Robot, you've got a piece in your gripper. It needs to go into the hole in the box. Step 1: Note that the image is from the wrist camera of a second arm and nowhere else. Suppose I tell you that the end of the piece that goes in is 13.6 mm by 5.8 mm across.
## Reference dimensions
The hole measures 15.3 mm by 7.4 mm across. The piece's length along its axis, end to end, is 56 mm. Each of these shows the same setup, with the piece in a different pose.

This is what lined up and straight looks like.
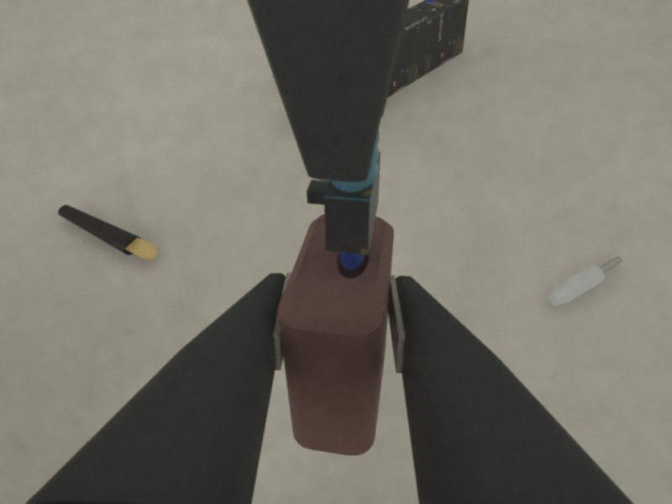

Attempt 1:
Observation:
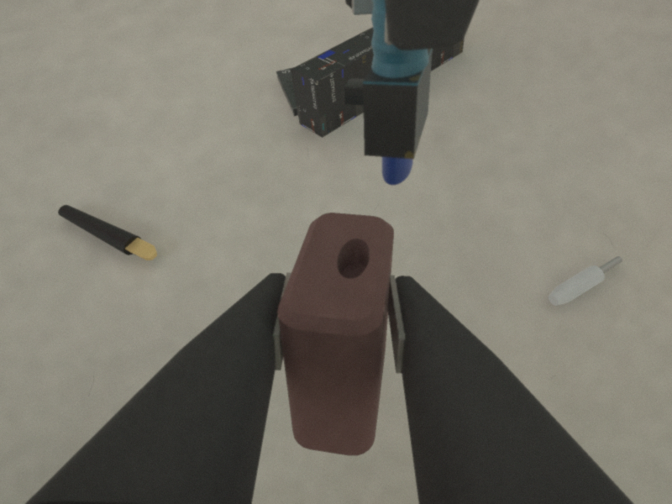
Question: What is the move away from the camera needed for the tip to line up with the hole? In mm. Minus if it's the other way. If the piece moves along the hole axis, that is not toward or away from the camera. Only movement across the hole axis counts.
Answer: 1
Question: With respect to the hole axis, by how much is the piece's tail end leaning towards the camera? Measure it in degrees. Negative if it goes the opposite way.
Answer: 0
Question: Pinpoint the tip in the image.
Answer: (397, 169)
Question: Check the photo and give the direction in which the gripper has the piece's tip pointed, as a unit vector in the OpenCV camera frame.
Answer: [0.05, 0.79, 0.61]

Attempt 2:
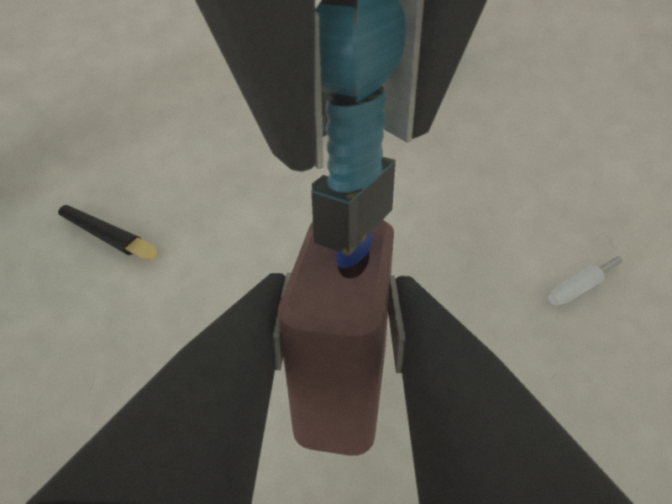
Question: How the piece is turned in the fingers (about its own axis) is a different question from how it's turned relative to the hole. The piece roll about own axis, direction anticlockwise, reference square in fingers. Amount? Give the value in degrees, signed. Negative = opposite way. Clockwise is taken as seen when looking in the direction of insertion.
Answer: 27
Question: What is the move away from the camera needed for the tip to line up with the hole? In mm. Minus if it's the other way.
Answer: -2
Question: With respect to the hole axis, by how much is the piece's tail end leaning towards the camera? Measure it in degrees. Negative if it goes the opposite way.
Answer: 0
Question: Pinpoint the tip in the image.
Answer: (354, 252)
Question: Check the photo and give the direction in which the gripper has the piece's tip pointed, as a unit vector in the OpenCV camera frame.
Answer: [0.01, 0.79, 0.61]

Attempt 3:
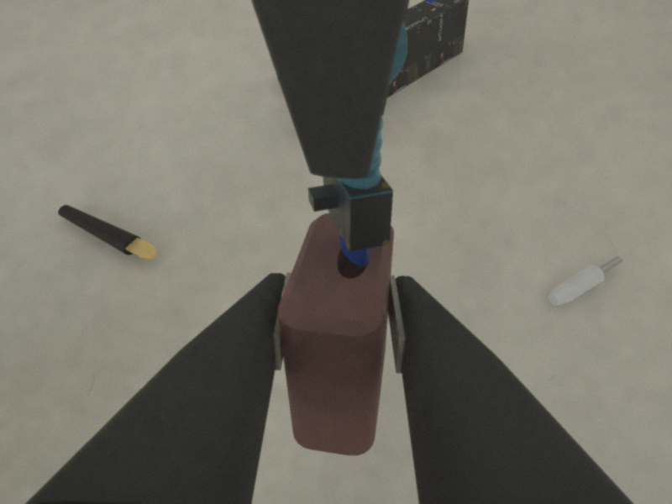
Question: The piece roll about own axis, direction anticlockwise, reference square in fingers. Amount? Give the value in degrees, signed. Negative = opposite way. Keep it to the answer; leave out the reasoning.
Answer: 26
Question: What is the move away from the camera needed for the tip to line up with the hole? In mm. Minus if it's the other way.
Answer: -2
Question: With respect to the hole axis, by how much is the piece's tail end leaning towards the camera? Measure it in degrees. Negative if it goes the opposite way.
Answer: 0
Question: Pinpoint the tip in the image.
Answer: (354, 249)
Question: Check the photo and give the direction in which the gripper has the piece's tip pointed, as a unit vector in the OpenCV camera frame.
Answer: [0.01, 0.79, 0.61]
